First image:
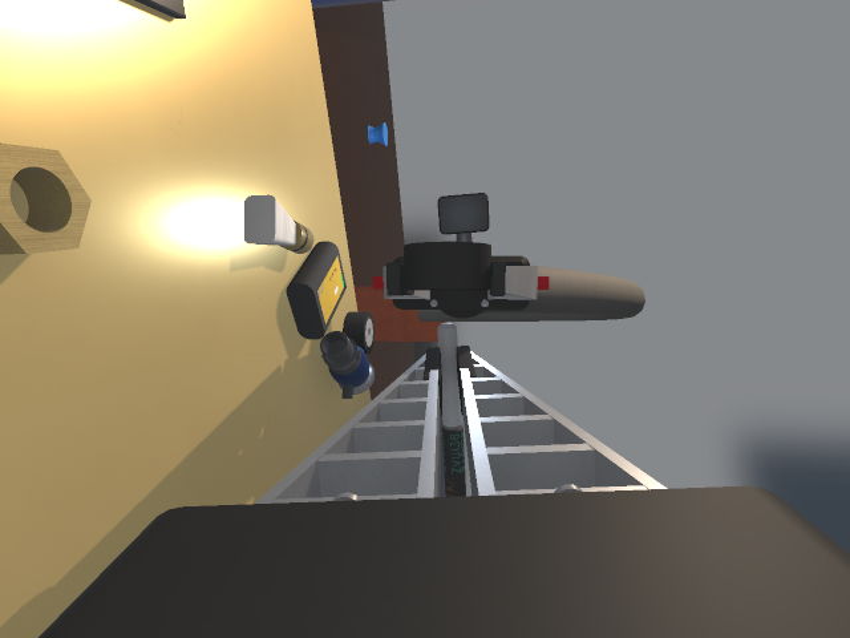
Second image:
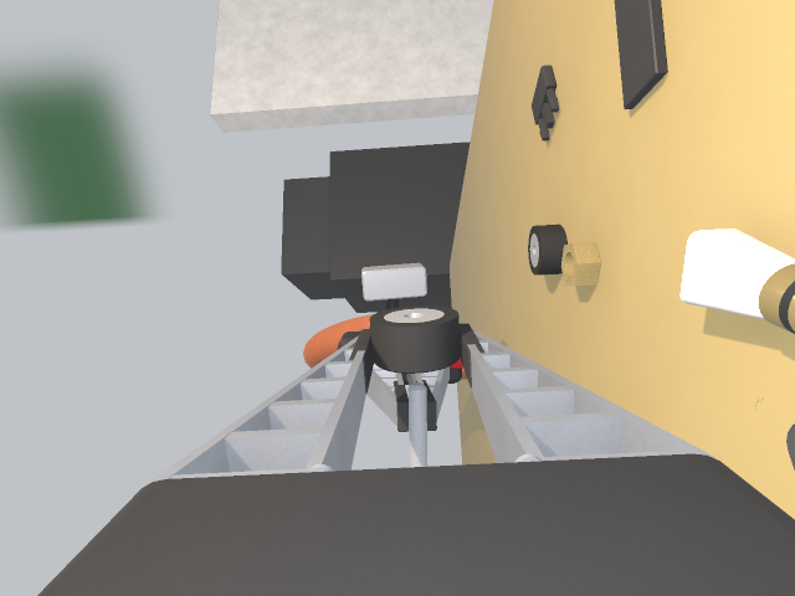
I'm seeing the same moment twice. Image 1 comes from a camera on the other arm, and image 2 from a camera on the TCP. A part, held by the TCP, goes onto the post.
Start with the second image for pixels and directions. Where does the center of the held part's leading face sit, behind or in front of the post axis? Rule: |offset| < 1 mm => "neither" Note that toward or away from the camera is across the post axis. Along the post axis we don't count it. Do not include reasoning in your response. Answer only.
in front
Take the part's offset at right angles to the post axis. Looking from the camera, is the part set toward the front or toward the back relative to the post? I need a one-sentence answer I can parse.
It is set toward the front.
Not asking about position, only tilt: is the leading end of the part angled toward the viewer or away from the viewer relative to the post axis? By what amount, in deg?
away, 6°
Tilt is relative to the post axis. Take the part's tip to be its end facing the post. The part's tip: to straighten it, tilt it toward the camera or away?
Toward, by 6°.
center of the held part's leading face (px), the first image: (447, 290)
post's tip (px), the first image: (446, 323)
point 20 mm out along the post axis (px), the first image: (444, 275)
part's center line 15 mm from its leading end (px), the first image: (447, 254)
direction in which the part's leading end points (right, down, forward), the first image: [0.00, 1.00, 0.06]
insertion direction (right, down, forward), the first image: [0.06, 0.99, 0.16]
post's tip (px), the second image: (417, 384)
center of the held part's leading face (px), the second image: (416, 358)
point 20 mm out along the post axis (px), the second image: (416, 339)
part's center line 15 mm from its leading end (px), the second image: (414, 323)
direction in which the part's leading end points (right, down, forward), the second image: [0.07, 0.98, 0.19]
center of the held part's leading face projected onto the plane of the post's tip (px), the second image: (417, 388)
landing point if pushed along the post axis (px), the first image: (448, 320)
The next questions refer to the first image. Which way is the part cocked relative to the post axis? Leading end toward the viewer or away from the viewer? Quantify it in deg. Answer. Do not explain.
toward, 6°
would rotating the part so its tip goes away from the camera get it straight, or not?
yes
